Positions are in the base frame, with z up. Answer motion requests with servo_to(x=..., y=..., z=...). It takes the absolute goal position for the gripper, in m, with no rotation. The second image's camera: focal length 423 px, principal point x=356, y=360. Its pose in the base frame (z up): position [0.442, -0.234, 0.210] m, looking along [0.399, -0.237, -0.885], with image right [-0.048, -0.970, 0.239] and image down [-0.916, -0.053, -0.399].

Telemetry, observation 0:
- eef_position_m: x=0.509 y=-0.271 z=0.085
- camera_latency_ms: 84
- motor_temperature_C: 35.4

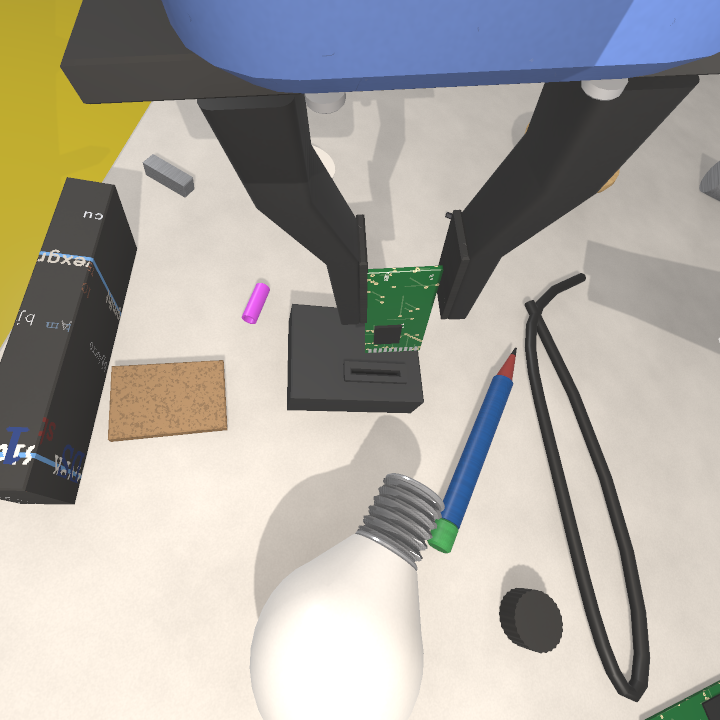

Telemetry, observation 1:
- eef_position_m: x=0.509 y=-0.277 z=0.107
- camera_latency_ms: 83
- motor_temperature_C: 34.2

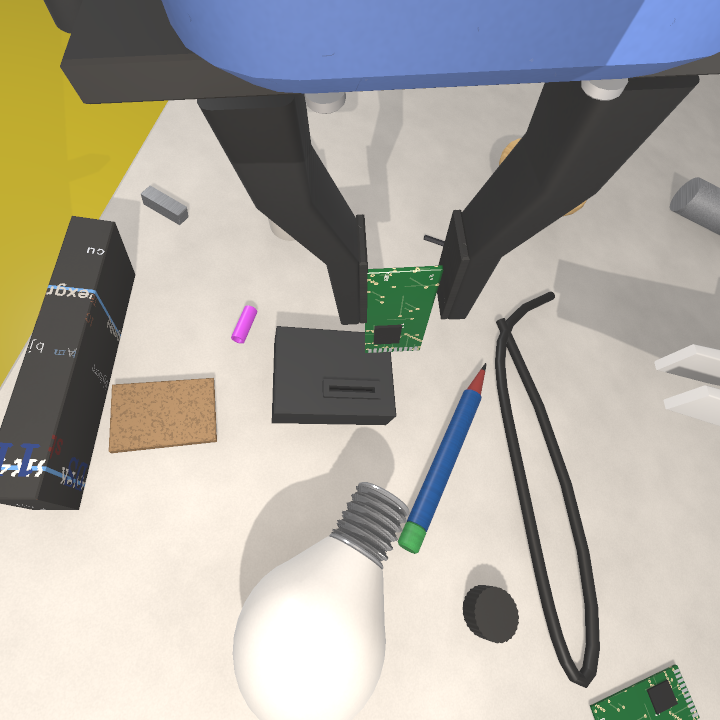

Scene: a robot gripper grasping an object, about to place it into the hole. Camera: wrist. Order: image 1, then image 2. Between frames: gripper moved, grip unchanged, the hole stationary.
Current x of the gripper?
0.509 m
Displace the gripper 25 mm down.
servo_to(x=0.509, y=-0.277, z=0.082)
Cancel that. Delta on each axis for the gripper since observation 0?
x=0.000 y=-0.006 z=0.022
